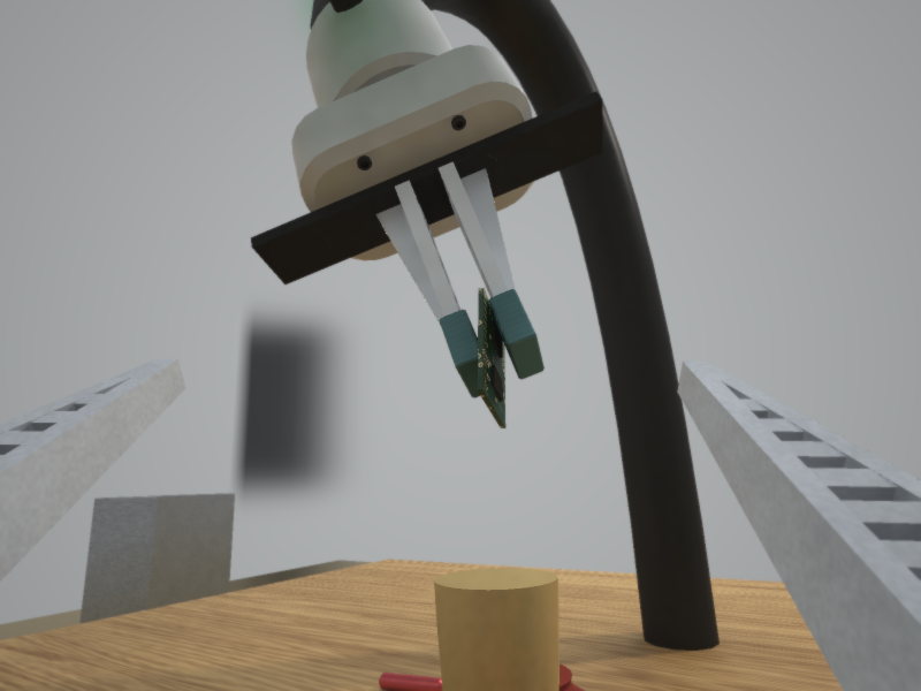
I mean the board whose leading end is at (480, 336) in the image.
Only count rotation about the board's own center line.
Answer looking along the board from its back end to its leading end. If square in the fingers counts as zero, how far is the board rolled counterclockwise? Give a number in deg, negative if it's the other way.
20
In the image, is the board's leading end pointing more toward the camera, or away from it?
toward
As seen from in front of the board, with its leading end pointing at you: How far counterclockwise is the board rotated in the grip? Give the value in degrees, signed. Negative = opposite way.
-20
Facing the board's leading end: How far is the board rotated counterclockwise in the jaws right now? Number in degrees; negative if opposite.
-20
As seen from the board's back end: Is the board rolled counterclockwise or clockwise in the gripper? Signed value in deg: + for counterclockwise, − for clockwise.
20
